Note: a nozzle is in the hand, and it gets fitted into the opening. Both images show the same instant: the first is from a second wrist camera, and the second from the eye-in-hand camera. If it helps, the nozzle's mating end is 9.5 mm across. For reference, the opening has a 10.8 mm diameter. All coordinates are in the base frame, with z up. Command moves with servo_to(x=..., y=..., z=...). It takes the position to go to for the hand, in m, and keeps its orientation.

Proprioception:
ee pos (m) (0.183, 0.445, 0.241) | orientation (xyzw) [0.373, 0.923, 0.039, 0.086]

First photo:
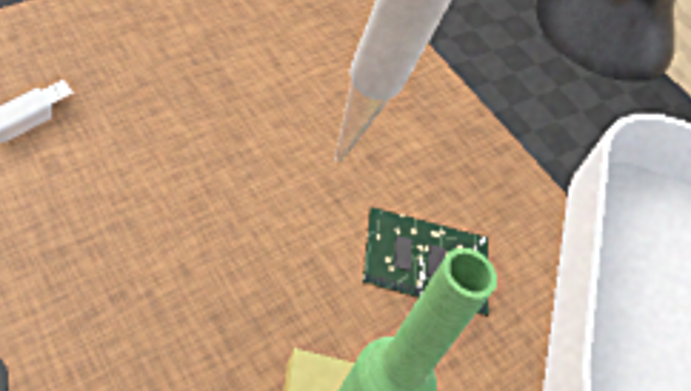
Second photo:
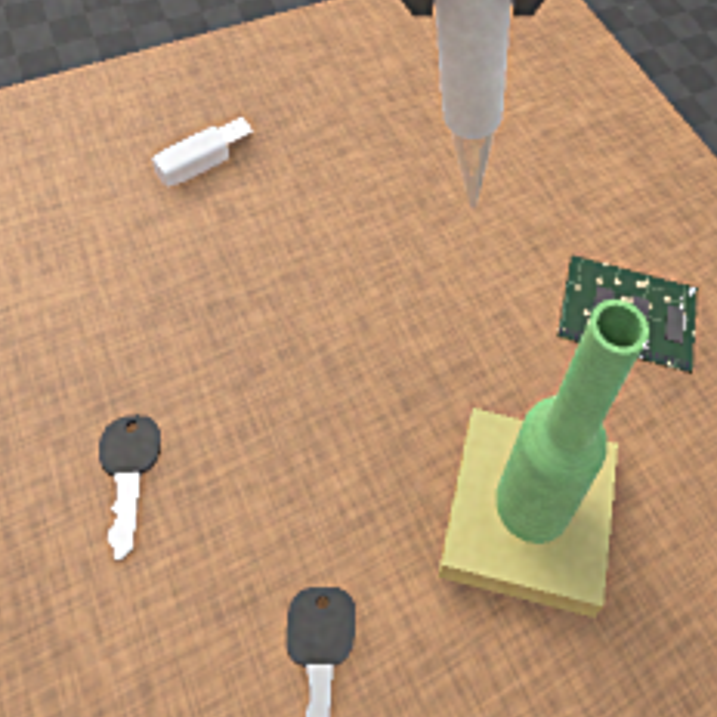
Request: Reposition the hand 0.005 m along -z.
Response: servo_to(x=0.183, y=0.445, z=0.236)
